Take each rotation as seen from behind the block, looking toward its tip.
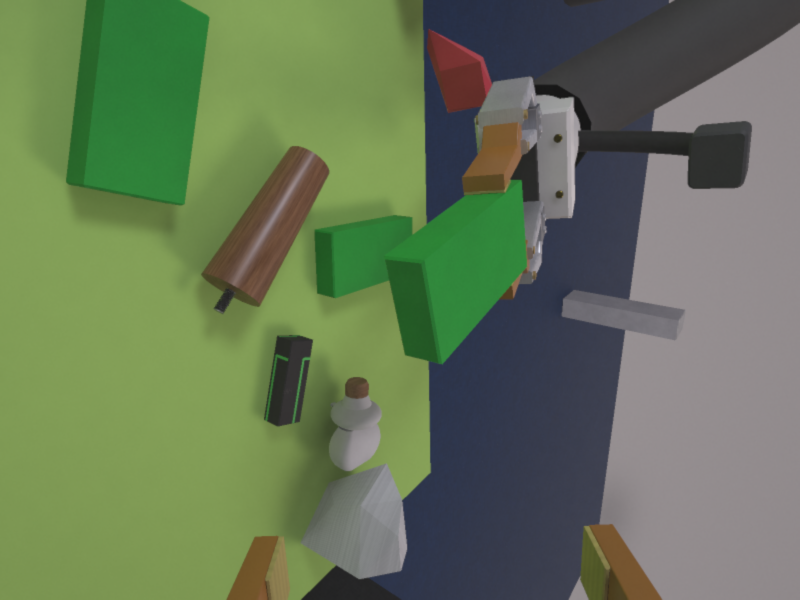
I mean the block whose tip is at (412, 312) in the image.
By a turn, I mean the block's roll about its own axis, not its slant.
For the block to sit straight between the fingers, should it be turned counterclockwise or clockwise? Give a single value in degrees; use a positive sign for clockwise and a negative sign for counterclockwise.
0
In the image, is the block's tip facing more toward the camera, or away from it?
toward
